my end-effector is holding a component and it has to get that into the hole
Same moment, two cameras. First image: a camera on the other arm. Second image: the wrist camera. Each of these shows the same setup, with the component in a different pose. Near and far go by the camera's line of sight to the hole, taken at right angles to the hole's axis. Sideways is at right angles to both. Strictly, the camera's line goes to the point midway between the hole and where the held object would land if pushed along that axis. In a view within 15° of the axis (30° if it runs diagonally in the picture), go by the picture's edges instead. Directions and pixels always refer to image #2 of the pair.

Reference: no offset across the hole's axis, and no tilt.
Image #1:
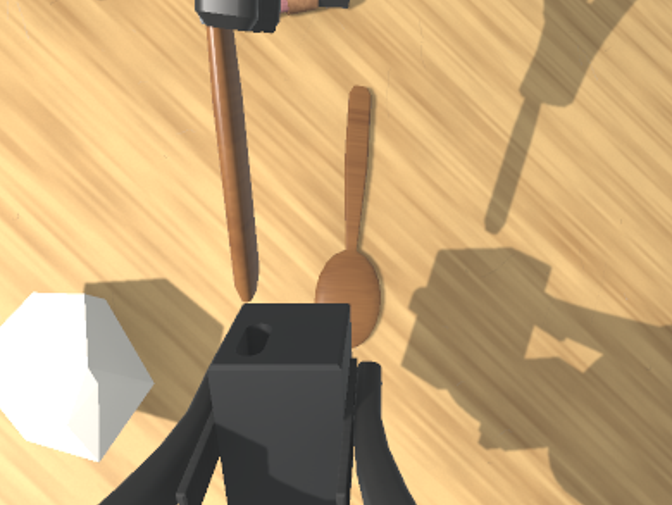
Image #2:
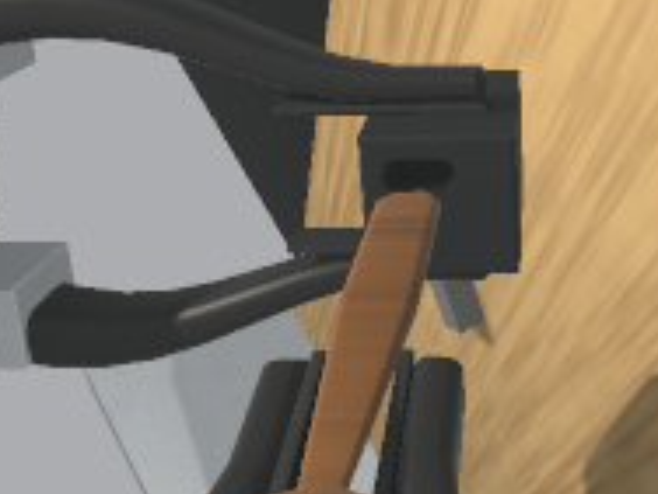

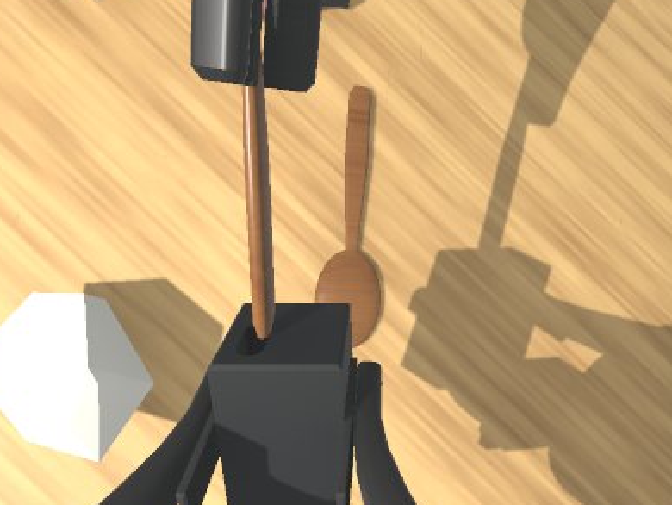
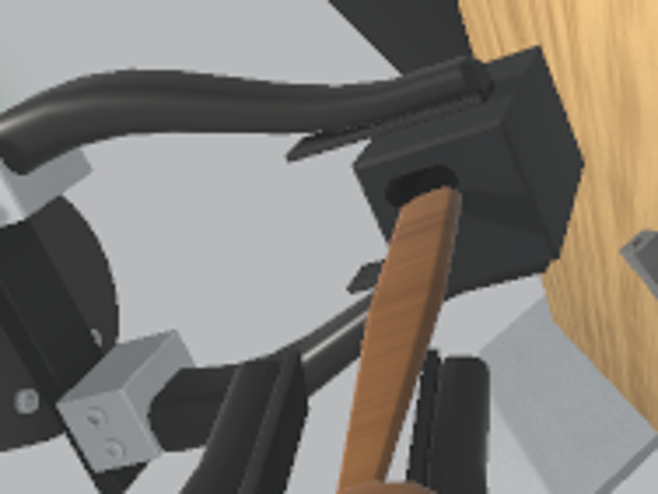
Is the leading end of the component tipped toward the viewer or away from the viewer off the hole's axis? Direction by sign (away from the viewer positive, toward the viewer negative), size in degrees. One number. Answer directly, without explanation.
+6
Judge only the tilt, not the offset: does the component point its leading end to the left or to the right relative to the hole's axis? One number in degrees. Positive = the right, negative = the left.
-6
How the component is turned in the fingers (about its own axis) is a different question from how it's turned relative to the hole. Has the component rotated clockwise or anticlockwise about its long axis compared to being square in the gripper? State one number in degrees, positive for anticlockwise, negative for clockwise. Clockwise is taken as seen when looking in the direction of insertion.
+20
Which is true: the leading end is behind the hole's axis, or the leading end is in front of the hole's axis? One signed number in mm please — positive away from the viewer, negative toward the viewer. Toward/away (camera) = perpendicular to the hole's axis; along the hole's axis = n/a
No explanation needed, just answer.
+0.1
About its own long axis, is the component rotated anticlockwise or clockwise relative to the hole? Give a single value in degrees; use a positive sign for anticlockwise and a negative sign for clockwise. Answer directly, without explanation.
+1
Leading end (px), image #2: (433, 196)

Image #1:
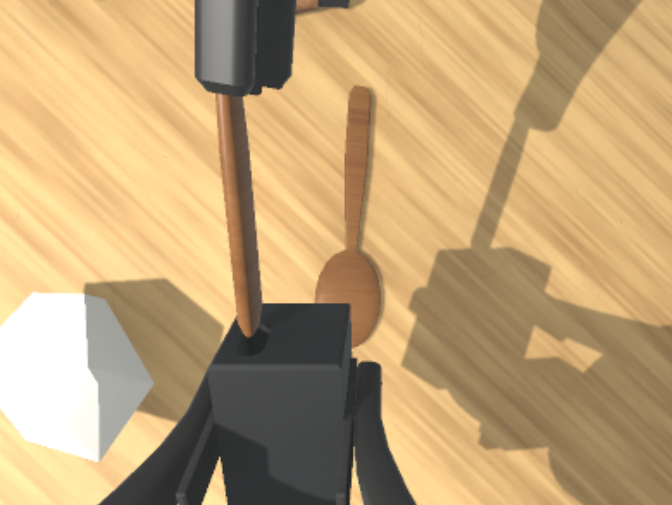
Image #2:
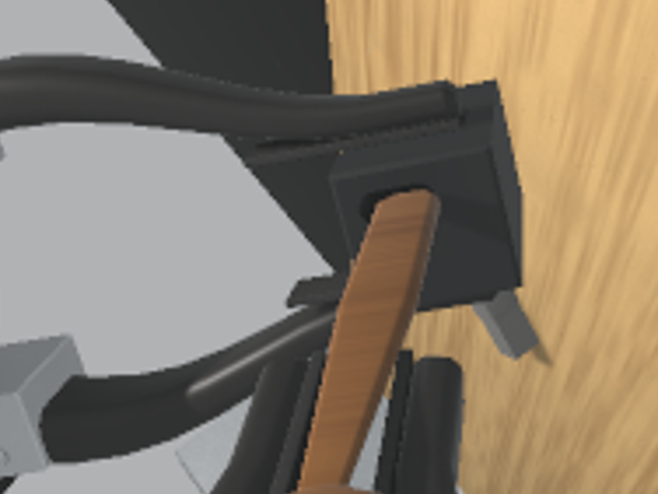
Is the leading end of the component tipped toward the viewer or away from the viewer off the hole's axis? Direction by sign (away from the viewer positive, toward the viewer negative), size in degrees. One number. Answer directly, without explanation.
-1
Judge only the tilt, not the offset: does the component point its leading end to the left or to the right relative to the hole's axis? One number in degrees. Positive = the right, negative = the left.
0
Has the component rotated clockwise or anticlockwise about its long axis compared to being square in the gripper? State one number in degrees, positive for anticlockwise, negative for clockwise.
+8
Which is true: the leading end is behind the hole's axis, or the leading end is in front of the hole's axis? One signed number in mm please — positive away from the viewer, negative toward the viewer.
-2.2
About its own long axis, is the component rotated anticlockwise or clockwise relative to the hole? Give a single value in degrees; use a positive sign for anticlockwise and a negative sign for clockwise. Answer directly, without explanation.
-2
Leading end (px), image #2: (411, 197)

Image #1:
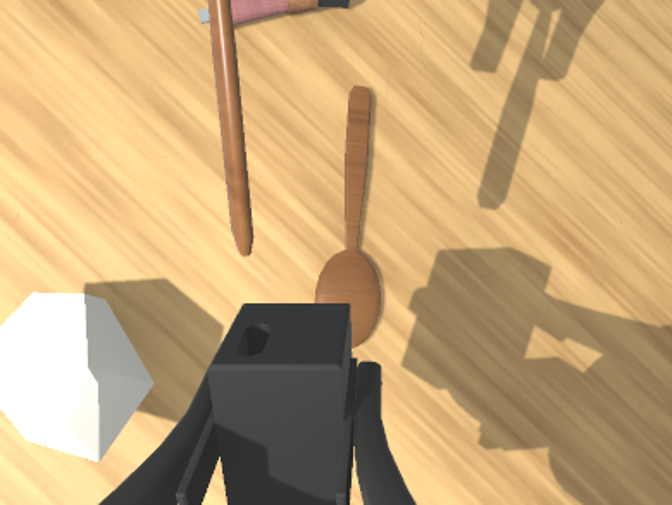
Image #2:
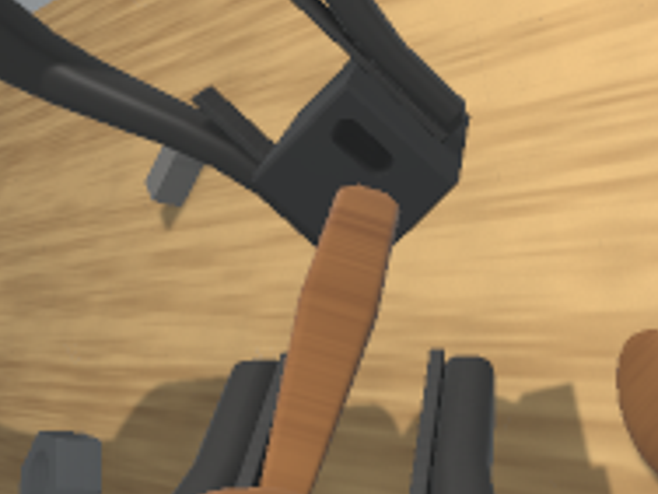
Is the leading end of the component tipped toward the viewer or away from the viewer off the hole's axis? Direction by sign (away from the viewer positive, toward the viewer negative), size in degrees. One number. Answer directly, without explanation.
-1
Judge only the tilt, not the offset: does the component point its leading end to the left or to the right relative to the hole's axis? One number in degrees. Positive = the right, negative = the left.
-2
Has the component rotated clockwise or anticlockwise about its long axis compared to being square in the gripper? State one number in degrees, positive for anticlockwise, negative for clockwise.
-21
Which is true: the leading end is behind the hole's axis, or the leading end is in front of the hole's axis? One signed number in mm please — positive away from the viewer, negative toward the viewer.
+0.2
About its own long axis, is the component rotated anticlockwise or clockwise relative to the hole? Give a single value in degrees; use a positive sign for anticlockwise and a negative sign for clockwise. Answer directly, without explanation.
+25
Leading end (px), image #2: (370, 194)

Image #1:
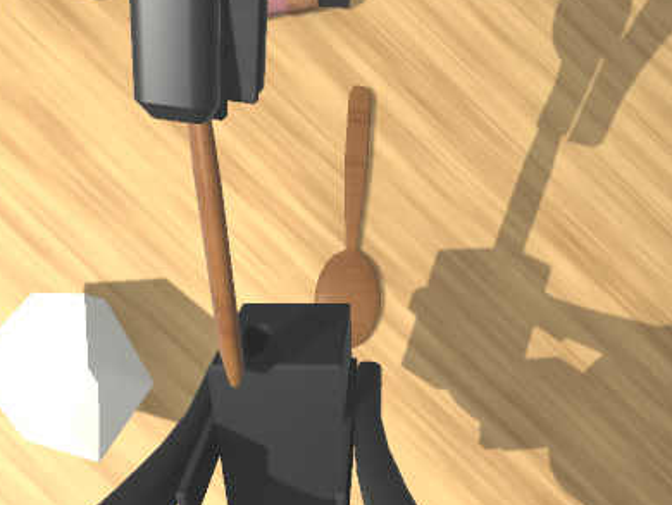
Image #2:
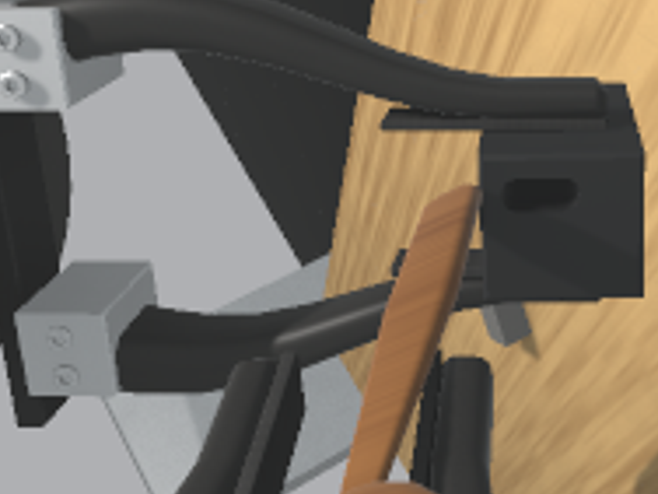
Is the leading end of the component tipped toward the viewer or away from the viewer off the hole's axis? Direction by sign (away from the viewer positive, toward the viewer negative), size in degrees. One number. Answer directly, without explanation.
-1
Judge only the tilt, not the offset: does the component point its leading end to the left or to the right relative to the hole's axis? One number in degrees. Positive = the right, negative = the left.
+3
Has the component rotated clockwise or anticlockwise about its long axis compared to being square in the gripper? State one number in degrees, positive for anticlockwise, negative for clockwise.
+26
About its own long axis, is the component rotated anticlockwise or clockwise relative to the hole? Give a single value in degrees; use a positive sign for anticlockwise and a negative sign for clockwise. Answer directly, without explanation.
+26
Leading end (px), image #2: (455, 194)

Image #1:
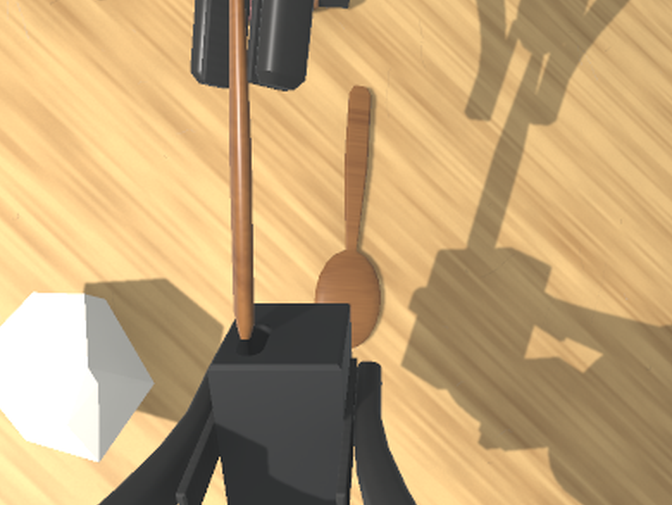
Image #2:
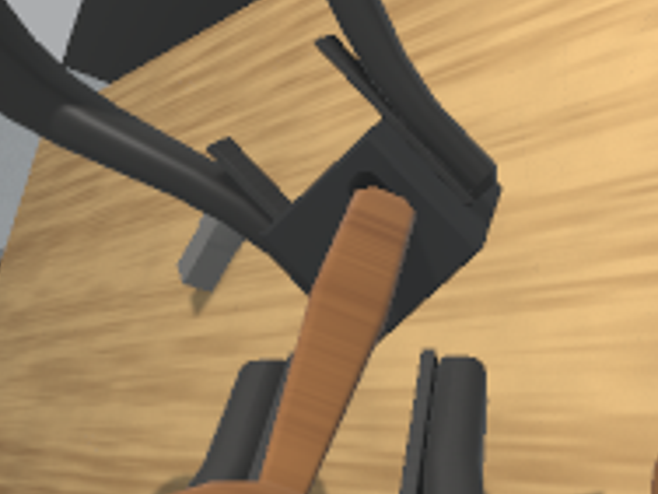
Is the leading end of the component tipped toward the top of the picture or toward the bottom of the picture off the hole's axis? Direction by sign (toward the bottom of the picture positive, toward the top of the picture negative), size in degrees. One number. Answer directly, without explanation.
-7
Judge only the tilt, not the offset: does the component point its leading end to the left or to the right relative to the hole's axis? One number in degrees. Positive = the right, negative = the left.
-3
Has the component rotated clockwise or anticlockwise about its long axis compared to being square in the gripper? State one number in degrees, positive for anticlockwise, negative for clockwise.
-25
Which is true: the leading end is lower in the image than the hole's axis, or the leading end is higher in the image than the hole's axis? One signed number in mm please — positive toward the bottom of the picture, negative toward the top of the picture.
-1.4
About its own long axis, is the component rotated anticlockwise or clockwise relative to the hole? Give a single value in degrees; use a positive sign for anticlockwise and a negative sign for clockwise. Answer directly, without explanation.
+23
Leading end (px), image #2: (387, 197)
